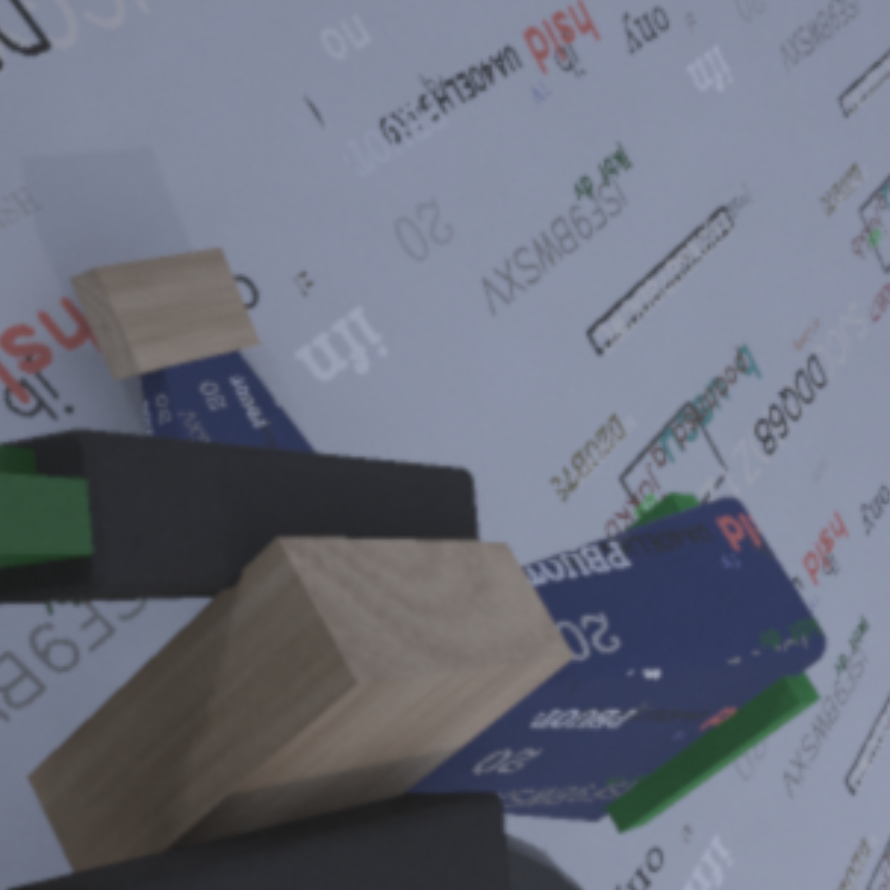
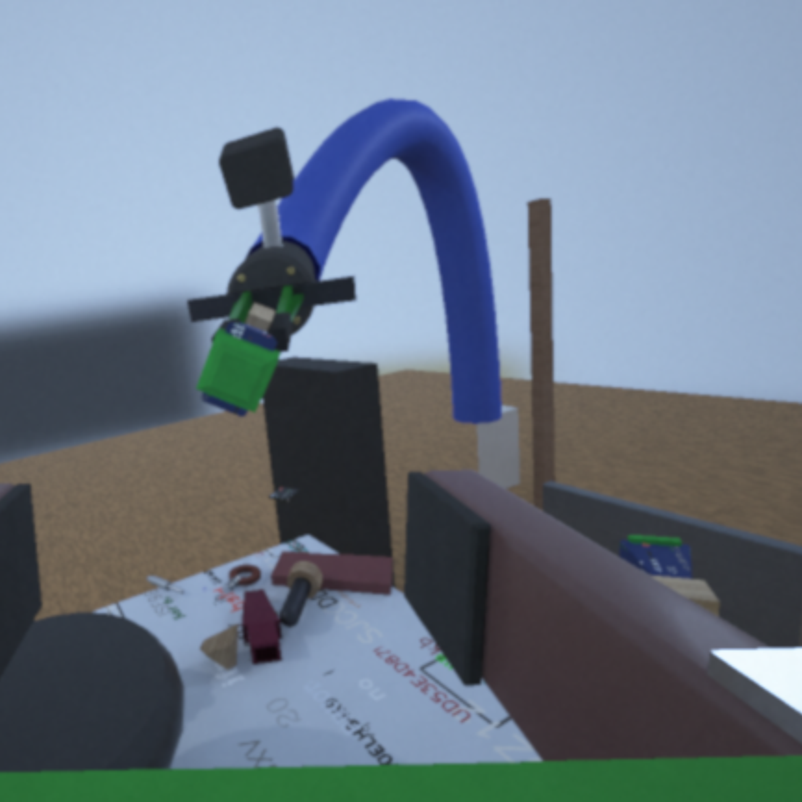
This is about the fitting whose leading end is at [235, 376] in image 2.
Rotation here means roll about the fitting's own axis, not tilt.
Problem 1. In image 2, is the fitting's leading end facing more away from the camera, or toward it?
toward
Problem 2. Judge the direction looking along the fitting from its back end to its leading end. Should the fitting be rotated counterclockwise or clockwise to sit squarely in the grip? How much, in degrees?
30° clockwise
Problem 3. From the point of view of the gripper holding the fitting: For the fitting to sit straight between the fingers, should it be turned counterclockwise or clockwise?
clockwise
